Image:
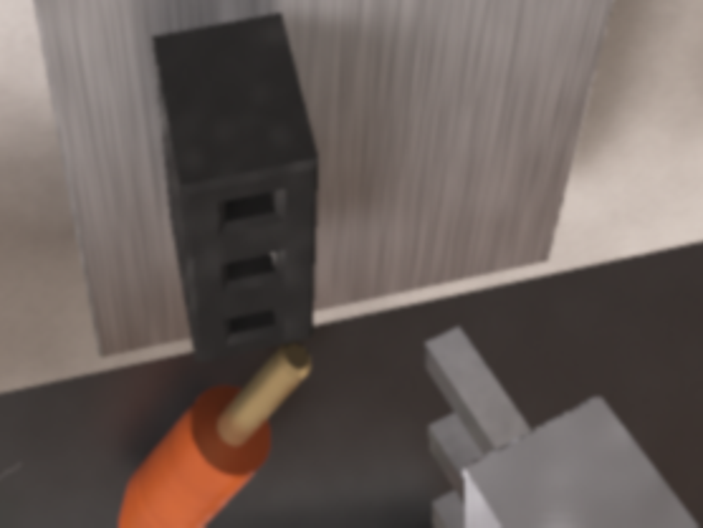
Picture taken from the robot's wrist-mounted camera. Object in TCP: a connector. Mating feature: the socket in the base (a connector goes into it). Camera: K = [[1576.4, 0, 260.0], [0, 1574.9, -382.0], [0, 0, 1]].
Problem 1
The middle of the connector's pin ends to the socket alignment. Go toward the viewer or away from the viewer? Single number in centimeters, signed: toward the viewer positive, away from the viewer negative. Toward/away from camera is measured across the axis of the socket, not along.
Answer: 1.01

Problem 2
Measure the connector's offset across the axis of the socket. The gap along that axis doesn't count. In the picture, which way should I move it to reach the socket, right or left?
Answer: left

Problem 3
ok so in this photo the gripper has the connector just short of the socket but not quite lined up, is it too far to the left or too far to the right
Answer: too far to the right

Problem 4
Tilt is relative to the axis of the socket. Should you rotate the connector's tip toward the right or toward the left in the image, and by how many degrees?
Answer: Toward the right, 16°

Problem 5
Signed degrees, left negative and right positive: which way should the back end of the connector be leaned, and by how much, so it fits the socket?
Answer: -16°

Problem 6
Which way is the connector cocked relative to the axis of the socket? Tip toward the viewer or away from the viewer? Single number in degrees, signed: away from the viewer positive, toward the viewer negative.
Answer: 13

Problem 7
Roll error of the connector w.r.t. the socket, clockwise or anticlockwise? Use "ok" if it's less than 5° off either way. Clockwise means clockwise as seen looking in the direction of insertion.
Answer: ok
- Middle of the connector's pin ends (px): (445, 429)
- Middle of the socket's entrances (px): (253, 272)
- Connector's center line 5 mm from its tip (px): (487, 495)
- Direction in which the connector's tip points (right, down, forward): [-0.43, -0.40, 0.81]
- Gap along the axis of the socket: 0.87 cm
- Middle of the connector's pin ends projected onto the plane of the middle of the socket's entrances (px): (408, 298)
